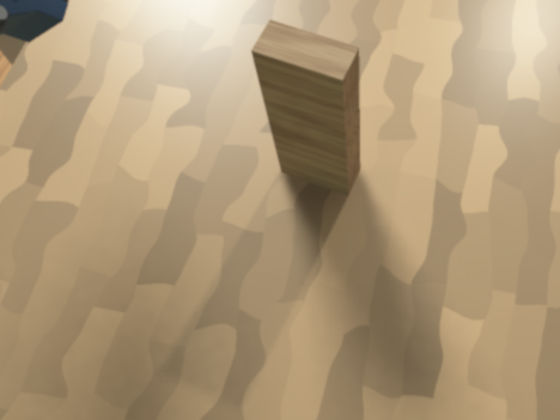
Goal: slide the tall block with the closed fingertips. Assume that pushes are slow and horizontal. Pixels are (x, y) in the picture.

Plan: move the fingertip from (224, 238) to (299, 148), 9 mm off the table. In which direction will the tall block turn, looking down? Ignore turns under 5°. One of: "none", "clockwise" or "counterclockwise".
clockwise
